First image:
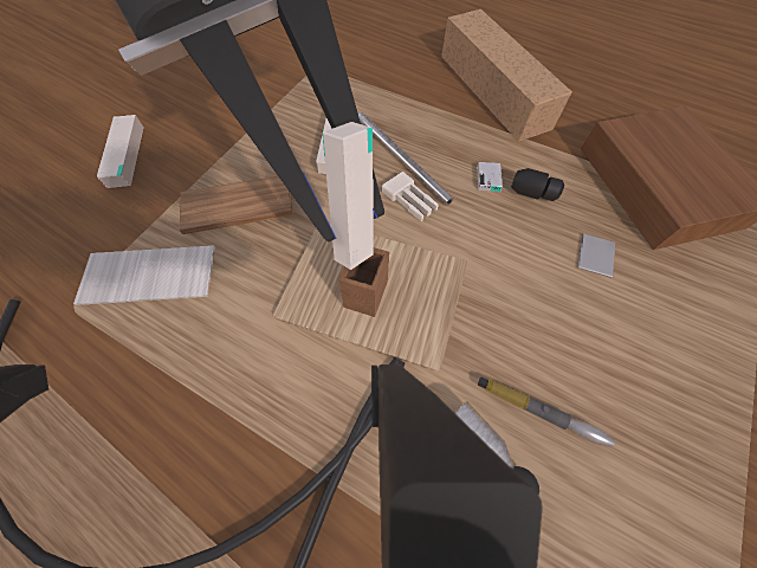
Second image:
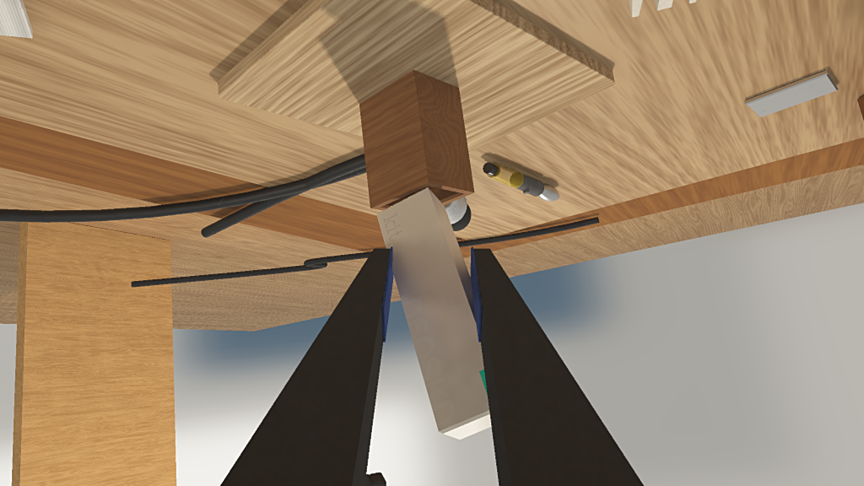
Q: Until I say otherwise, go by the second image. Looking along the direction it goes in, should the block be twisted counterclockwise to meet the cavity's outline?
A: Yes.
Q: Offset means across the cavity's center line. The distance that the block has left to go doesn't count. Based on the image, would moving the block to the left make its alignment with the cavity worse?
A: Yes
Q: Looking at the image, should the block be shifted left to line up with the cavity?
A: No
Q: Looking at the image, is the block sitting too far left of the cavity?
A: Yes
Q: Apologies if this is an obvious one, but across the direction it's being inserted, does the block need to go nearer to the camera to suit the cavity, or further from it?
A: further
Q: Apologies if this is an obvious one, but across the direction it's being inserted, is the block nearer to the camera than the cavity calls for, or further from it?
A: nearer
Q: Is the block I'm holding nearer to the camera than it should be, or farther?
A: It's nearer than it should be.
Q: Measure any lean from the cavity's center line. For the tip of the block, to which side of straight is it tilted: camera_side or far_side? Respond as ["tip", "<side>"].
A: ["tip", "far_side"]
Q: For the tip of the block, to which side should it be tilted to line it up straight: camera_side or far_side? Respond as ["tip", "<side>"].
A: ["tip", "camera_side"]
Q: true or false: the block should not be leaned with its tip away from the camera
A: true
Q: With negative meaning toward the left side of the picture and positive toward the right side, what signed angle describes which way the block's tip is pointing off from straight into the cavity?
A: -9°
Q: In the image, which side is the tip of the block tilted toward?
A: Left
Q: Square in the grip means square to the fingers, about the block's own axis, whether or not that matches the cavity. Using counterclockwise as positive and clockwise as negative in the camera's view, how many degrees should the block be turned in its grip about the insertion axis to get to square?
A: -25°
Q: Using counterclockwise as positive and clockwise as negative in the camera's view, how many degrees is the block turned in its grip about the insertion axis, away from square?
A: +25°
